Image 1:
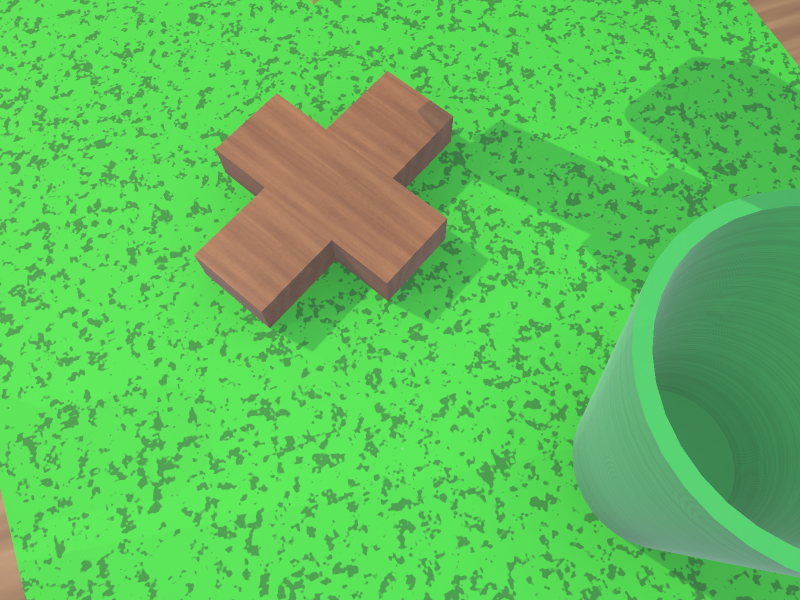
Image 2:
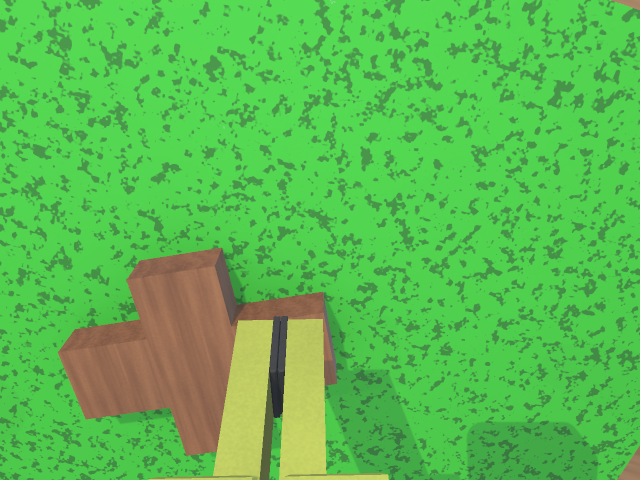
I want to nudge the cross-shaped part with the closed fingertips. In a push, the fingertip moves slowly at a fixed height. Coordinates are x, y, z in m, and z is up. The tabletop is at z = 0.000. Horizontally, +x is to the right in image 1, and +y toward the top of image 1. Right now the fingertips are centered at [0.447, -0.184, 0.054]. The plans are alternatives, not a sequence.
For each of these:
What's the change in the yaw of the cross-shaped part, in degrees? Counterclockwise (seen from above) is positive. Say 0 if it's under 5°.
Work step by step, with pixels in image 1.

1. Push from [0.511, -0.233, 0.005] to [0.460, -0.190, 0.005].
Center of mass: [331, 194]
Path: [523, 198] to [372, 91]
Looking along the push, its line passes 0.041 m right of the center of mass.
Pushing on the right turns it counterclockwise.
Answer: 39

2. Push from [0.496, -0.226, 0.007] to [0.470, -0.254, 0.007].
Center of mass: [331, 194]
Path: [477, 175] to [399, 252]
Looking along the push, its line passes 0.031 m left of the center of mass.
Pushing on the left turns it clockwise.
Answer: -28

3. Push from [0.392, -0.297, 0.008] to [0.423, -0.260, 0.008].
Center of mass: [331, 194]
Path: [140, 380] to [253, 268]
Looking along the push, its line passes 0.001 m left of the center of mass.
That leaves almost no lever to turn it.
Answer: 0

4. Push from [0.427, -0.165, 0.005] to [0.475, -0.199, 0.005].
Center of mass: [331, 194]
Path: [284, 36] to [415, 111]
Looking along the push, its line passes 0.044 m left of the center of mass.
Pushing on the left turns it clockwise.
Answer: -23

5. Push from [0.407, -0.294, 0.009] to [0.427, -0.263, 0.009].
Center of mass: [331, 194]
Path: [188, 371] to [265, 274]
The line of the push goes through the center of mass.
That leaves almost no lever to turn it.
Answer: 0

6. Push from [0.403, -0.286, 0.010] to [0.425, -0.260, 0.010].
Center of mass: [331, 194]
Path: [179, 344] to [257, 266]
Looking along the push, its line passes 0.001 m right of the center of mass.
That leaves almost no lever to turn it.
Answer: 0
